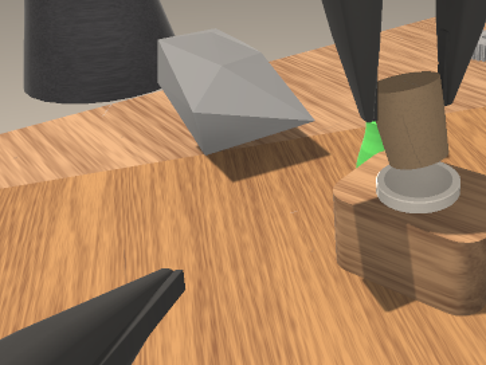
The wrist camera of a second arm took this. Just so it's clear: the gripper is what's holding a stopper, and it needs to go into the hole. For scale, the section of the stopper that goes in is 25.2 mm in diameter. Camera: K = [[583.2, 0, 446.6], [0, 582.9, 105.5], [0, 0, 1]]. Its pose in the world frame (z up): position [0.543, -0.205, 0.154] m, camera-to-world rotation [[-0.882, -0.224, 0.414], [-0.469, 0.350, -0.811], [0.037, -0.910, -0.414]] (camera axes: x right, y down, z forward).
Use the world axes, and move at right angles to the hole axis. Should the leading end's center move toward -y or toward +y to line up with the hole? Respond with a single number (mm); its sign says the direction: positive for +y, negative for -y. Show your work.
Move to the right ≈ 0.0 mm, along [-0.87, -0.50, 0.00]
Move further from the camera ≈ 0.0 mm, along [0.50, -0.87, 0.00]
y: 0.0 × -0.5 + 0.0 × -0.87 = 0.0 mm
So: 0.0
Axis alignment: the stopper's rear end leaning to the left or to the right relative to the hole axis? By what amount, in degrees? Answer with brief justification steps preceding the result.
Leading end at (418, 156)
20 mm back along its center line: (408, 106)
If it were straight, that would be at (419, 108)
The difference has a component of 11.5 px to the left
At about 2.78 px/mm, that's 11.5 / 2.78 = 4.1 mm
Its rear end leans asin(4.1 / 20) = 12° that way, so its leading end points to the right
So: 12 degrees left
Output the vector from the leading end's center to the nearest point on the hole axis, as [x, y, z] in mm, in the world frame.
[0.0, 0.0, 0.0]
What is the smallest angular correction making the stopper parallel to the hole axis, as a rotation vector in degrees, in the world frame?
[-1, -15, 0]
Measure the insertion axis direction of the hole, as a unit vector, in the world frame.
[0.00, 0.00, -1.00]
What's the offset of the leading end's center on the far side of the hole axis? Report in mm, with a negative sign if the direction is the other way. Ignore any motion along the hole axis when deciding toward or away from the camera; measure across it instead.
0.0
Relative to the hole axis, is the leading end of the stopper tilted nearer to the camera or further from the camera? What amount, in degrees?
8 degrees nearer
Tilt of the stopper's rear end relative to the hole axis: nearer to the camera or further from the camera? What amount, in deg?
8 degrees further
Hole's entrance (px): (418, 178)
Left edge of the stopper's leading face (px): (389, 162)
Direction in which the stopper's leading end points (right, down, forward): [0.18, 0.94, 0.28]
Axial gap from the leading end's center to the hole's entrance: 9.4 mm
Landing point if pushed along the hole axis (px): (418, 178)
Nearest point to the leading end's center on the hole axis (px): (418, 156)
